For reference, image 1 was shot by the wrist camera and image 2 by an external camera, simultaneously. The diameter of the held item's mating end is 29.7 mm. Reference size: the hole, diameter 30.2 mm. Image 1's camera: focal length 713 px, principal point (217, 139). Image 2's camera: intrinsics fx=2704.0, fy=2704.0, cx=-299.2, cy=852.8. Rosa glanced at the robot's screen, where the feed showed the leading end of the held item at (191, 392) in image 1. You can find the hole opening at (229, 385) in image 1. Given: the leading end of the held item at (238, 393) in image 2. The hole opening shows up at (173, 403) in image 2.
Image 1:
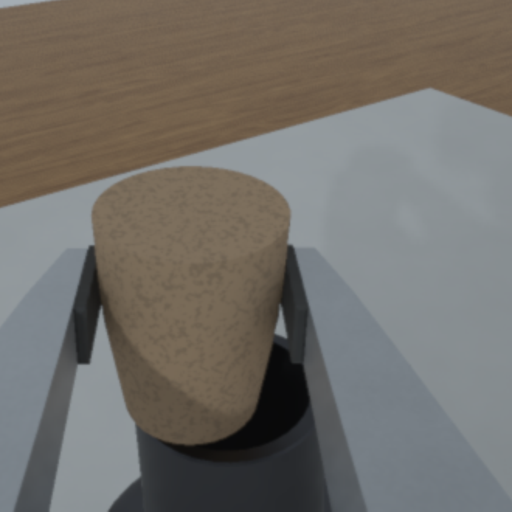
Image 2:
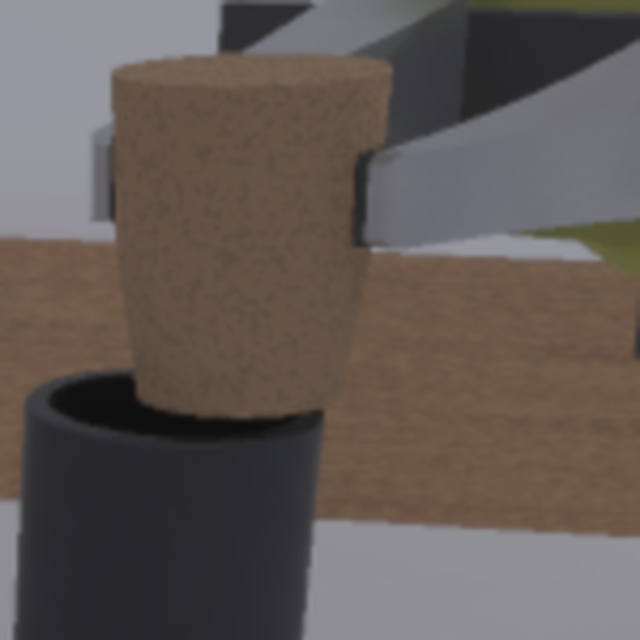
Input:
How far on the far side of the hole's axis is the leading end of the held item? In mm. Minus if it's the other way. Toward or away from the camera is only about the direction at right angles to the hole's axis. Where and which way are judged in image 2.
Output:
-0.9
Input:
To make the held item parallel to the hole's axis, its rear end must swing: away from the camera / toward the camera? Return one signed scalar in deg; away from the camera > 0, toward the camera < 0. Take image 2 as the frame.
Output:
-1
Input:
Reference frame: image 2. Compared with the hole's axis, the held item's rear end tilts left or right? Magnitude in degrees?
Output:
Left, 2°
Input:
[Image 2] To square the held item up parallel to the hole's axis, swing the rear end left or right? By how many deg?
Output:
Right, 2°
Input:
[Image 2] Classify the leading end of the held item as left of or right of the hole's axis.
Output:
Right
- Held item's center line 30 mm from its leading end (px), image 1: (191, 248)
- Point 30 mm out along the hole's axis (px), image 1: (224, 246)
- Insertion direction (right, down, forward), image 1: [0.03, 0.92, 0.40]
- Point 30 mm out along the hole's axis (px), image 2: (191, 149)
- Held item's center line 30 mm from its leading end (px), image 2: (247, 135)
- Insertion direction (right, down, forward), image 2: [0.00, 0.91, 0.41]
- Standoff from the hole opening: 1.8 mm
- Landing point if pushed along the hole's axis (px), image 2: (237, 408)
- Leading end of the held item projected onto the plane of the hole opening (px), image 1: (191, 399)
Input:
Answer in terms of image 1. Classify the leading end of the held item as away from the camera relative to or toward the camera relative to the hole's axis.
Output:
Toward
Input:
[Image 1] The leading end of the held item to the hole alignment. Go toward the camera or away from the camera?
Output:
Away
